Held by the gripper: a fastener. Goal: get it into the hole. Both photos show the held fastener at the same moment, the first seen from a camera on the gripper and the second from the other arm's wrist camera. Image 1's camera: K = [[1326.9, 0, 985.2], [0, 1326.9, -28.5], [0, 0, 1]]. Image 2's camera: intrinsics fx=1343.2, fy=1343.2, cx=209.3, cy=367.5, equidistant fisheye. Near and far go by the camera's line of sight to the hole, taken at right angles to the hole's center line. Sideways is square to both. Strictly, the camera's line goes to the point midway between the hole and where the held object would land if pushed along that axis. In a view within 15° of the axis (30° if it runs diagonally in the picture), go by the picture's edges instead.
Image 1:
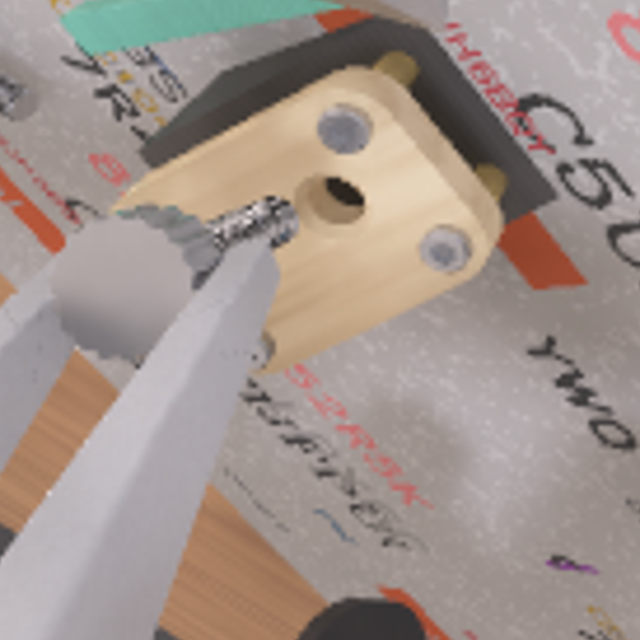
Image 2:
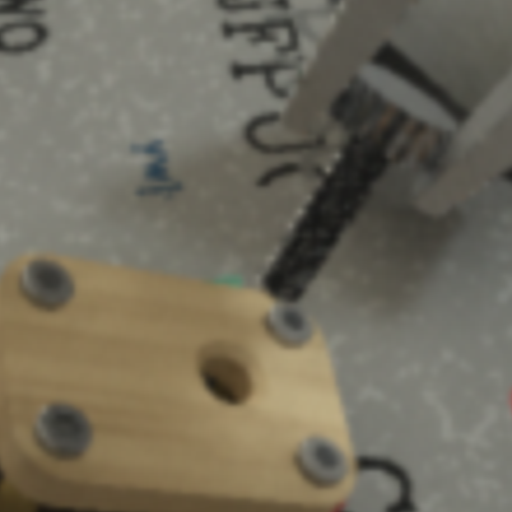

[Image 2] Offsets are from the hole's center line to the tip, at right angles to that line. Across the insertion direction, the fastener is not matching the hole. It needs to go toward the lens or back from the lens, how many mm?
Toward the lens, 4.6 mm.
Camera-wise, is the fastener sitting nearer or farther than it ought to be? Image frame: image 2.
farther
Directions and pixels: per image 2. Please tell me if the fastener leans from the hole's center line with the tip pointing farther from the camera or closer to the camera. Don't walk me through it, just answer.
Closer
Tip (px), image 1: (276, 220)
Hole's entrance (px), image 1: (332, 207)
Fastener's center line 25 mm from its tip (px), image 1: (138, 281)
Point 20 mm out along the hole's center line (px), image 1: (253, 305)
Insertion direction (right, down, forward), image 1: [-0.01, -0.39, 0.92]
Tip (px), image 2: (276, 291)
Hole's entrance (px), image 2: (232, 373)
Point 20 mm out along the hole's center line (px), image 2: (315, 271)
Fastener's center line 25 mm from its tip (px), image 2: (392, 113)
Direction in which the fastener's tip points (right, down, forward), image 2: [-0.49, 0.76, 0.43]
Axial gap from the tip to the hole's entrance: 10.4 mm
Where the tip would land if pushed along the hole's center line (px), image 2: (235, 342)
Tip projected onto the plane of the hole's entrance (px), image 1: (316, 173)
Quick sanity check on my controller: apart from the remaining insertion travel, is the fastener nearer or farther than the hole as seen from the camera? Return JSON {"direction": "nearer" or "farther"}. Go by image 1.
{"direction": "nearer"}
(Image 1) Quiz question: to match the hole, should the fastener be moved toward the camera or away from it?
Away from it
